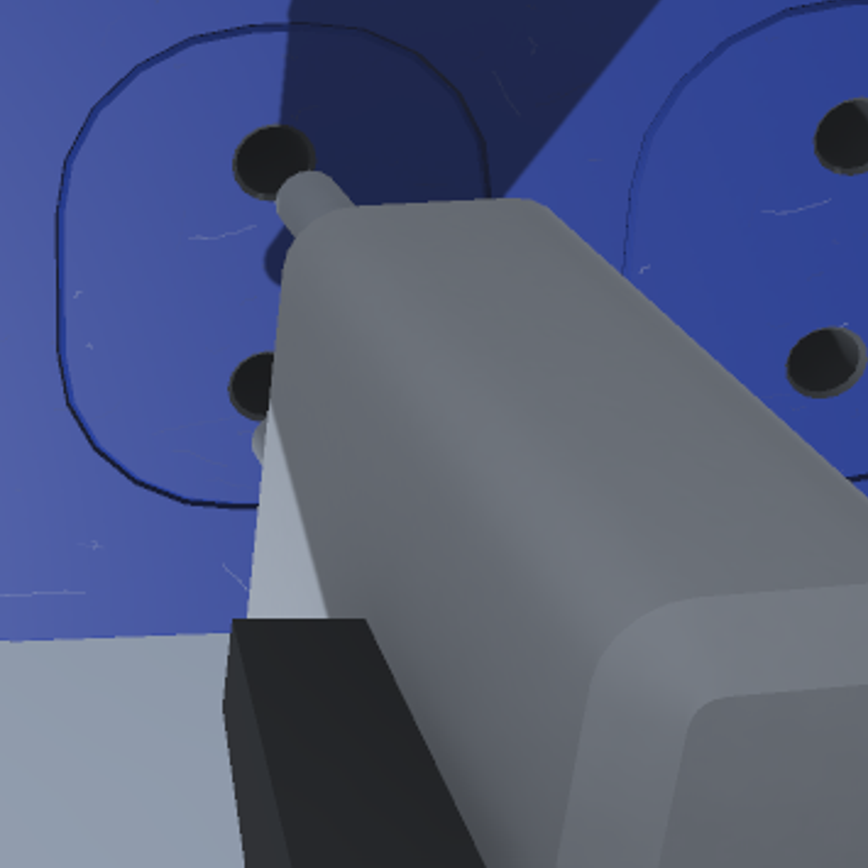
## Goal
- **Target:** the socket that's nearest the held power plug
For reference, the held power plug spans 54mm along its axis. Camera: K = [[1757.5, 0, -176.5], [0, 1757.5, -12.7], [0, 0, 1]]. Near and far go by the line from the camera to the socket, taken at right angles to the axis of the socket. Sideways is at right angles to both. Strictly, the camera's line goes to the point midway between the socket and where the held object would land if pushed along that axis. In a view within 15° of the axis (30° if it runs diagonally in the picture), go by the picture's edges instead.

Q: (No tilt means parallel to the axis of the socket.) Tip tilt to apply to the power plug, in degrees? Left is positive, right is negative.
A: -5°
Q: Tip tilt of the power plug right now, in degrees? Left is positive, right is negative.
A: +5°
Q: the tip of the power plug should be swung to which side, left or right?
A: right
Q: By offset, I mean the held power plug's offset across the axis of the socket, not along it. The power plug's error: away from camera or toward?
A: Toward the camera.
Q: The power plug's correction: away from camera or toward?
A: Away from the camera.
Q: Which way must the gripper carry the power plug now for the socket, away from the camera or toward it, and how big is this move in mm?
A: Away from the camera, 3.2 mm.
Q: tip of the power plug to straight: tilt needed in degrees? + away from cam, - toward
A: +6°
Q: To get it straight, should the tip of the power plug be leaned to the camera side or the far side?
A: Lean it 6° to the far side.
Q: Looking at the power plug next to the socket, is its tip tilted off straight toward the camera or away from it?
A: Its tip is tilted off toward the camera.
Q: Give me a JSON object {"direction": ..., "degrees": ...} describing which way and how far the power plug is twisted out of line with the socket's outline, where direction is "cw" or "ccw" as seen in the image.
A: {"direction": "cw", "degrees": 3}
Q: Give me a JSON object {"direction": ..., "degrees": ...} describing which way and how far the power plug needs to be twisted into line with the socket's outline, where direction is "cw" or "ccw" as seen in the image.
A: {"direction": "ccw", "degrees": 3}
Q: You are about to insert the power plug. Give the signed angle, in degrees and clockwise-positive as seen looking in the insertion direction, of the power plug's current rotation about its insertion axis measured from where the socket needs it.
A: +3°
